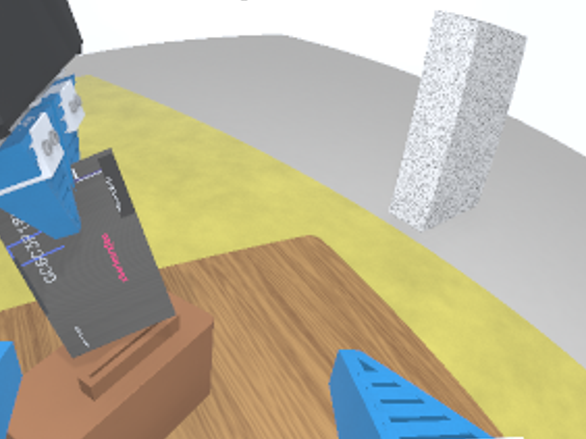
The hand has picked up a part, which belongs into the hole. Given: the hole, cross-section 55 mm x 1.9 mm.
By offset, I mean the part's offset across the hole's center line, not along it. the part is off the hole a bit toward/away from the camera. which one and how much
toward, 2 mm
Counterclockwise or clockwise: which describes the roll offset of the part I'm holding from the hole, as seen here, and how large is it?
Clockwise, 34°.
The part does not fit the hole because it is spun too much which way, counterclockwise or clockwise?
clockwise
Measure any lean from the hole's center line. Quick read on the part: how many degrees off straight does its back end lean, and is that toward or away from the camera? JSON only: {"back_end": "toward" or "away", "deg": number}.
{"back_end": "away", "deg": 5}
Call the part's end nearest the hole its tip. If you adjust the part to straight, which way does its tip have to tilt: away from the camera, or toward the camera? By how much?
Away from the camera, 5 degrees
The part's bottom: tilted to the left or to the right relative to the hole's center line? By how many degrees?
right, 15°
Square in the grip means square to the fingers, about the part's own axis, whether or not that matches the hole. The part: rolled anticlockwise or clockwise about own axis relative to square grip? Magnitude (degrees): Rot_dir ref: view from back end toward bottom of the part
anticlockwise, 17°
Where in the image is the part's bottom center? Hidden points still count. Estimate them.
[123, 336]
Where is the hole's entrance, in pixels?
[130, 344]
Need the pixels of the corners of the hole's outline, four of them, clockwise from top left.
[89, 375], [165, 314], [168, 315], [91, 377]
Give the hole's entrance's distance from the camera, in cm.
23.0 cm
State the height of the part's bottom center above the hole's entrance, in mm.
8 mm
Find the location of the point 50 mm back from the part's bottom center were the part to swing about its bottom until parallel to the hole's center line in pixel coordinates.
[112, 249]
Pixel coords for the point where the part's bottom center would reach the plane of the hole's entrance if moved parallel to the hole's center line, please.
[125, 348]
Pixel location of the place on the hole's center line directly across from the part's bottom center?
[129, 332]
